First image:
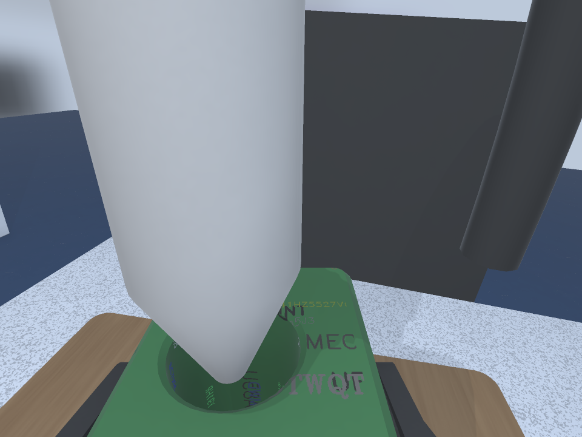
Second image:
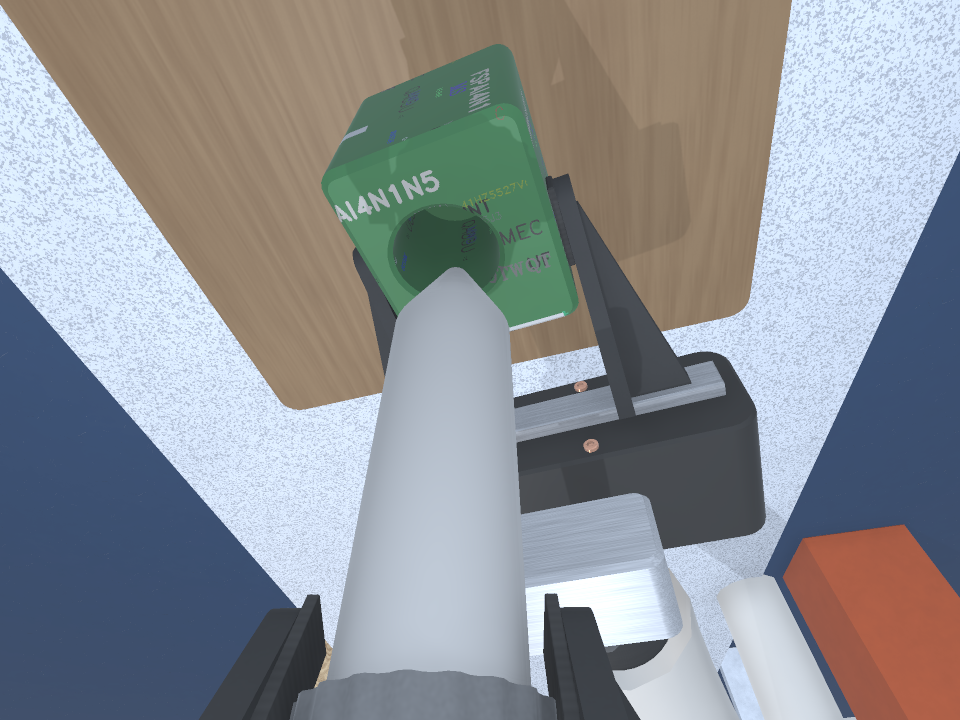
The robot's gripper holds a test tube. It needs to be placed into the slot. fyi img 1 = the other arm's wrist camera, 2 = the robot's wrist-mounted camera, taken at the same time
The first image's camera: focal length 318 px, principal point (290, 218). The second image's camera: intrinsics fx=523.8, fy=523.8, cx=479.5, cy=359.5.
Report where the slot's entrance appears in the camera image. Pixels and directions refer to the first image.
(234, 343)

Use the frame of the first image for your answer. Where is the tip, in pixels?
(229, 368)

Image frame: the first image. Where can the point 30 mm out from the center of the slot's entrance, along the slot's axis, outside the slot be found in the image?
(222, 218)

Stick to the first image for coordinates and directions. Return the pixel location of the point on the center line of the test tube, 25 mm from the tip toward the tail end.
(217, 261)

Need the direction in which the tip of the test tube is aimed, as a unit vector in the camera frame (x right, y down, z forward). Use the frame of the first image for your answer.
[0.00, 0.91, 0.42]

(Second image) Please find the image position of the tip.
(455, 277)

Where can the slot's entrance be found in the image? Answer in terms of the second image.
(446, 258)

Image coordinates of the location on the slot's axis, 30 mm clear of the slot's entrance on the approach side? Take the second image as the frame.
(439, 329)

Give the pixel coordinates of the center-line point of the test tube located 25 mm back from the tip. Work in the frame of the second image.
(452, 335)

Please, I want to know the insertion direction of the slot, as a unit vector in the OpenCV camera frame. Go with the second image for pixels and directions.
[0.00, -0.68, 0.74]

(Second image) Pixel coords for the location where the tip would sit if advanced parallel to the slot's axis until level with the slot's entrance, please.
(456, 277)

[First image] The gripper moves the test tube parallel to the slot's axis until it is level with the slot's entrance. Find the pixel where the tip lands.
(229, 368)

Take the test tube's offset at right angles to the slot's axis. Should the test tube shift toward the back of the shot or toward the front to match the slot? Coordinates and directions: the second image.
Toward the front

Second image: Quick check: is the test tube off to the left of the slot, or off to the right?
It's off to the right.

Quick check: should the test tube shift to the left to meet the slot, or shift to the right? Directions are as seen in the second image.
It should shift to the left.

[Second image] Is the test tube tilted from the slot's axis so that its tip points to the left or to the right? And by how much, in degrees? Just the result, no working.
0 degrees

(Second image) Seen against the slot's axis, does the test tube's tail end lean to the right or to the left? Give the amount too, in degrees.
0 degrees
